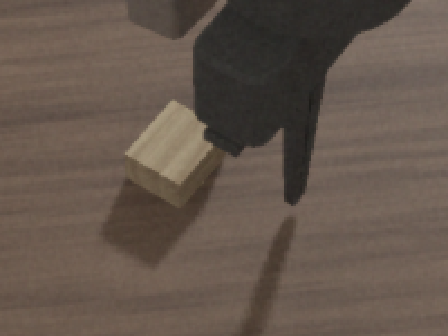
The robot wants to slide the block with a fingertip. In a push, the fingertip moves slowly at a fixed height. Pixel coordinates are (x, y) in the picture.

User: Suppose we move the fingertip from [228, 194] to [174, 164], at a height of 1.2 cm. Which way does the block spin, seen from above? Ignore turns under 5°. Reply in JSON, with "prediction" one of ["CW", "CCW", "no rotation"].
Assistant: {"prediction": "CW"}

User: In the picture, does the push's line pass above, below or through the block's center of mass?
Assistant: Below it

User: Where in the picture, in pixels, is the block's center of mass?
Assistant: [176, 153]

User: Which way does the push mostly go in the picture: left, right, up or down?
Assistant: left
